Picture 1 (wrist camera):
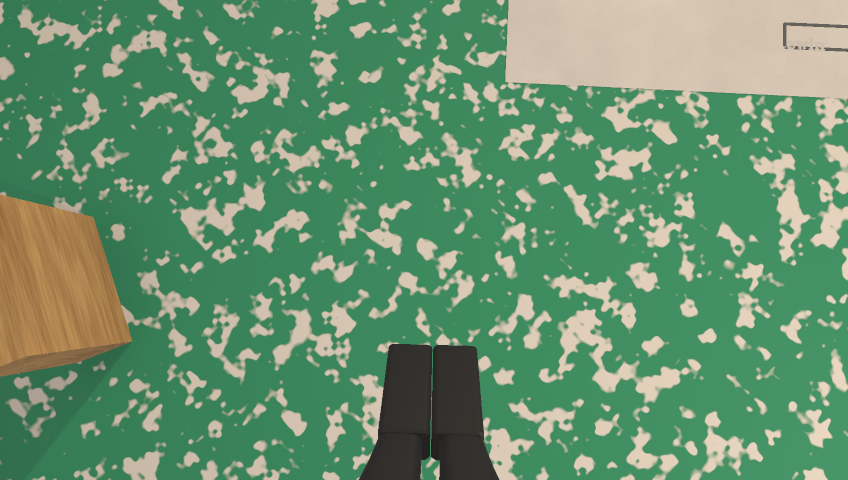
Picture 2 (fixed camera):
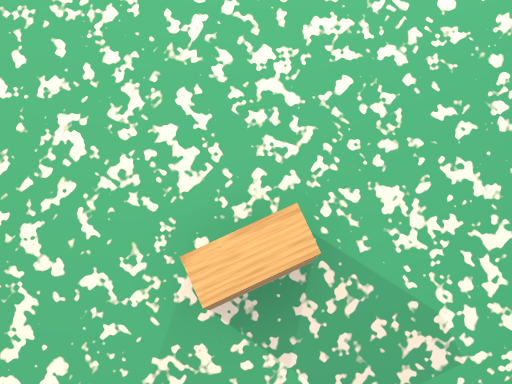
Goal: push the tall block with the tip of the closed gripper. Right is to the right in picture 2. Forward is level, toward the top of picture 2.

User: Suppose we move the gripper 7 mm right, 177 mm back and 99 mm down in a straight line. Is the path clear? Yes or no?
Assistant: No
